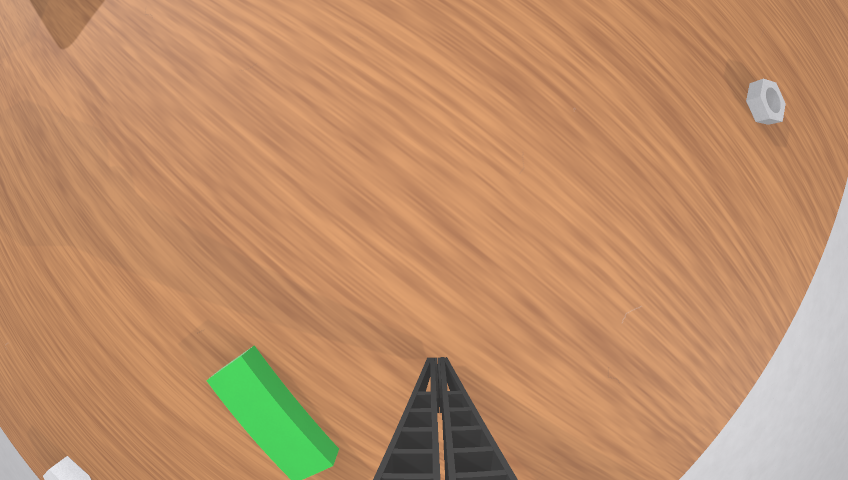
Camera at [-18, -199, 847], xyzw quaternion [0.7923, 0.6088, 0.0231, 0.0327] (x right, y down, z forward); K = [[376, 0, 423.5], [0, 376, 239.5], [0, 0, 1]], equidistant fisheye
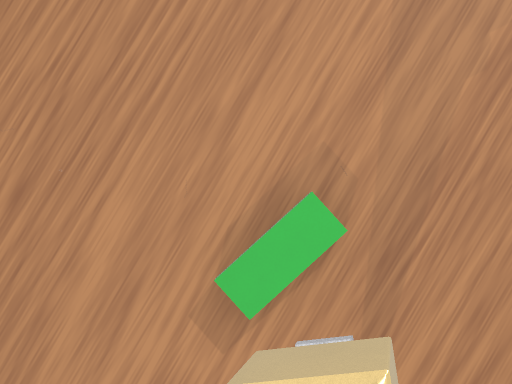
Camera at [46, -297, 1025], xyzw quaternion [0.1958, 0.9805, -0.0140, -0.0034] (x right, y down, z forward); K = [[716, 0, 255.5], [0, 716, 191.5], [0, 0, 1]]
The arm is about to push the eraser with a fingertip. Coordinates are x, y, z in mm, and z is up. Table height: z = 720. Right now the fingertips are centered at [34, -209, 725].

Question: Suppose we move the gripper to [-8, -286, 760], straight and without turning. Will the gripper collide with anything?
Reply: No

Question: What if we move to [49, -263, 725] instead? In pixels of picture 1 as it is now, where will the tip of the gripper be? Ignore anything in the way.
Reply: [310, 425]

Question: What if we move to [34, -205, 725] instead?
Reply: [447, 361]

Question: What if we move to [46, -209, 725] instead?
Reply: [445, 392]
